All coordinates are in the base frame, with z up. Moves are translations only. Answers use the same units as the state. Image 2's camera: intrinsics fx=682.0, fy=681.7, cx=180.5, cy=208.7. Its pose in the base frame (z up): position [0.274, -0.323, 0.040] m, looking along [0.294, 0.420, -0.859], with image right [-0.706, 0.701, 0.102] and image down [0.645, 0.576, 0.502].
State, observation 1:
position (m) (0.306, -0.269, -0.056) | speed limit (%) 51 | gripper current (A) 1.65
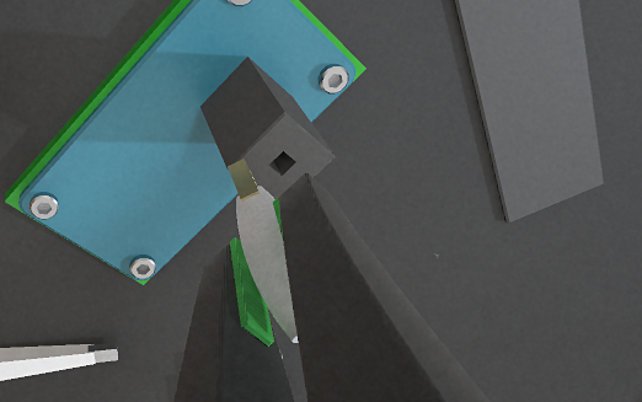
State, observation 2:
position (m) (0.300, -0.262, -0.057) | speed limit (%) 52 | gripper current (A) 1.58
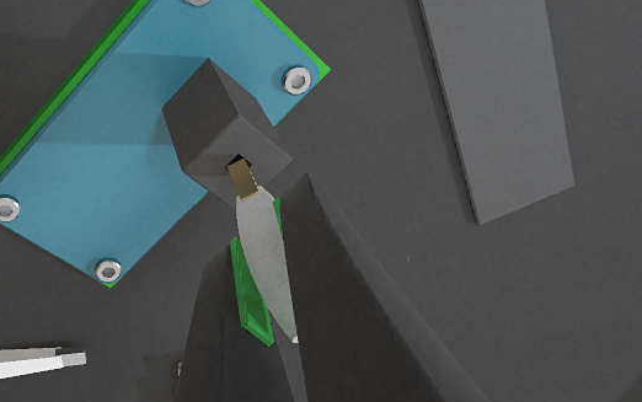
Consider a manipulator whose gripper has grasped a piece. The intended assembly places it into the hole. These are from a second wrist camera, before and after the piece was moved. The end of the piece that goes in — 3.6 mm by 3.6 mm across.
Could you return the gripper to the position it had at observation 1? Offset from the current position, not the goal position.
(0.006, -0.007, 0.001)

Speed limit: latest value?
52%

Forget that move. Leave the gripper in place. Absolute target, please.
(0.300, -0.262, -0.057)
